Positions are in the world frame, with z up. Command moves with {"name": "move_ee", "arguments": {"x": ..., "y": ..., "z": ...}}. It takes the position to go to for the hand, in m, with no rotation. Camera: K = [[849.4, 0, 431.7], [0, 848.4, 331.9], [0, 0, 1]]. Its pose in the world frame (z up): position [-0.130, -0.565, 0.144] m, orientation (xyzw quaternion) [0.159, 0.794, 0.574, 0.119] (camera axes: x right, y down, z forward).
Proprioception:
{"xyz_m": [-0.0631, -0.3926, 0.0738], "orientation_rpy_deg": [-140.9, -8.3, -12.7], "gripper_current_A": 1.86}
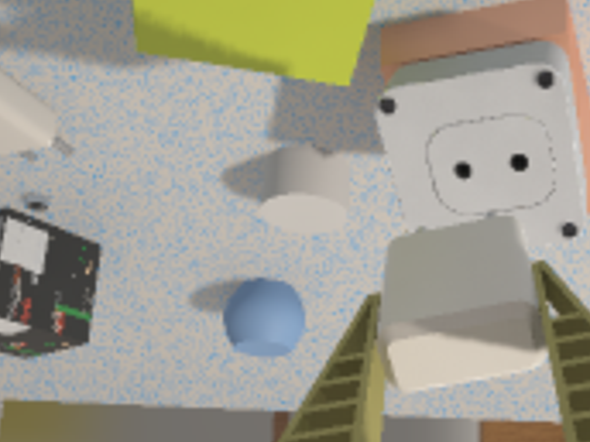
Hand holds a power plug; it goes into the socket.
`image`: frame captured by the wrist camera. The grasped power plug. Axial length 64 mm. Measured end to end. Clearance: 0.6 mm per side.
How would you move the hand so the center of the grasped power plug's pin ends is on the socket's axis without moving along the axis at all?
{"name": "move_ee", "arguments": {"x": -0.0628, "y": -0.3858, "z": 0.0790}}

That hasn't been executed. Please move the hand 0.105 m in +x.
{"name": "move_ee", "arguments": {"x": 0.0419, "y": -0.3926, "z": 0.0738}}
